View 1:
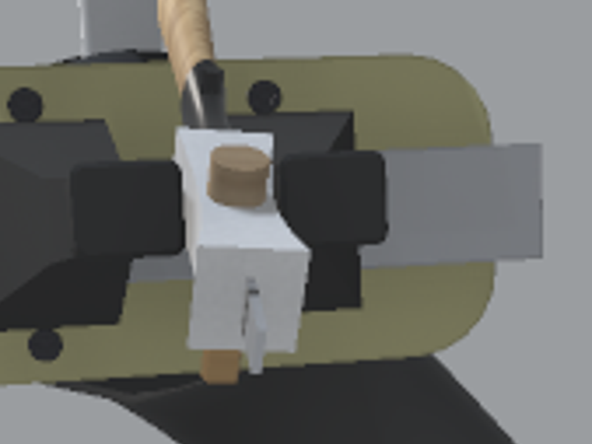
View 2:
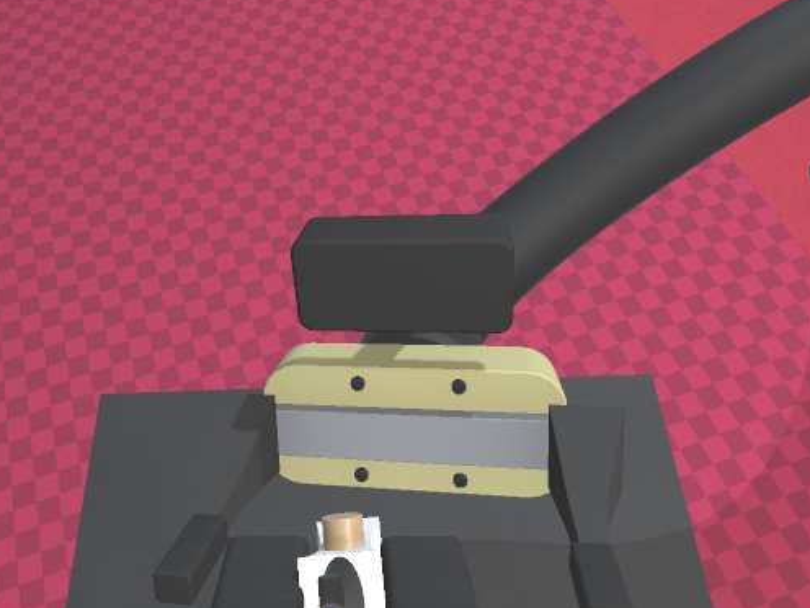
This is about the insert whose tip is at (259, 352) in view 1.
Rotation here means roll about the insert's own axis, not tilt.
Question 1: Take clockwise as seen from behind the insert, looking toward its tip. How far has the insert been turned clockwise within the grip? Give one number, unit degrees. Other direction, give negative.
-5.3
